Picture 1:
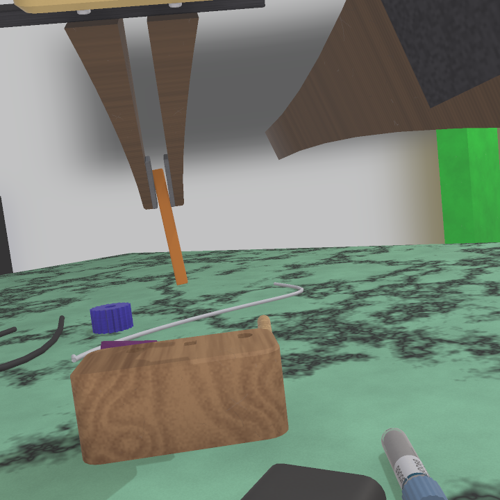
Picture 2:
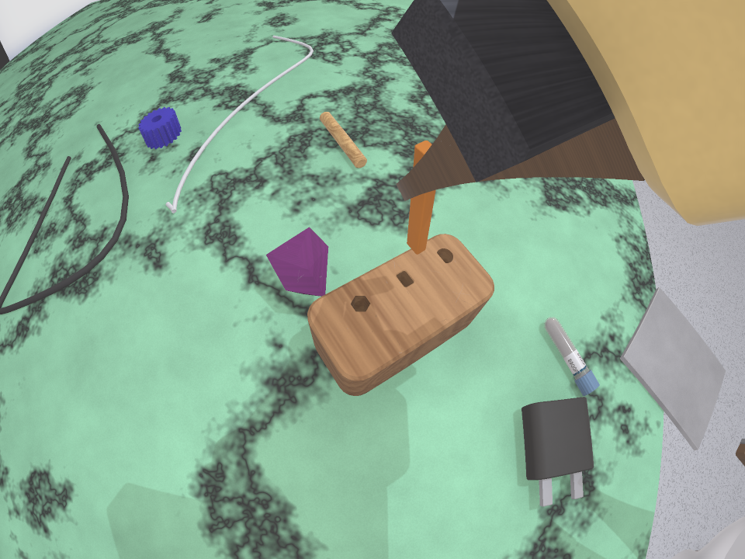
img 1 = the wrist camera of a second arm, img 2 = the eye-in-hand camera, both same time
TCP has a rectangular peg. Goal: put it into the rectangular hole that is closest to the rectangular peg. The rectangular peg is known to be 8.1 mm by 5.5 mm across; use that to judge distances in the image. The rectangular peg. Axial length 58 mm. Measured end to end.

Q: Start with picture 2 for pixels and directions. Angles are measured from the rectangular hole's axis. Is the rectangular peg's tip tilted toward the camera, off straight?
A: No.
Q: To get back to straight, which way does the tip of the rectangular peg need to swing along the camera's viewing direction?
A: Toward the camera
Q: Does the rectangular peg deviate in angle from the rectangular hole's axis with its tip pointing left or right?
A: Right
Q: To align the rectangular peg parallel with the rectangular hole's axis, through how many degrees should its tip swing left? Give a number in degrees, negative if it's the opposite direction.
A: +4.7
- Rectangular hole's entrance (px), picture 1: (189,342)
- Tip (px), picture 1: (182,283)
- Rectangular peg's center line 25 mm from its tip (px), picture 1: (171,234)
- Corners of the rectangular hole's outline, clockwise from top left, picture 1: (184,341), (195,340), (195,344), (183,345)
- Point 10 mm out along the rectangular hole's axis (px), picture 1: (187,323)
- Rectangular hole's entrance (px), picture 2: (405,278)
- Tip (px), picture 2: (416,246)
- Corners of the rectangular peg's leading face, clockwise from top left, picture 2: (405,242), (415,237), (426,249), (416,255)
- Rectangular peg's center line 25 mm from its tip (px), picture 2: (420,211)
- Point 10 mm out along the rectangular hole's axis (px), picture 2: (407,268)
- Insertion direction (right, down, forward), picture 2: [-0.05, 0.49, 0.87]
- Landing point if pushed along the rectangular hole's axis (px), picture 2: (406,279)
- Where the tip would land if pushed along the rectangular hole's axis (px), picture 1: (190,343)
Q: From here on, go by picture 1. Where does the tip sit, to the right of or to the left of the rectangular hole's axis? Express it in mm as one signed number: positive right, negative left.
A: 0
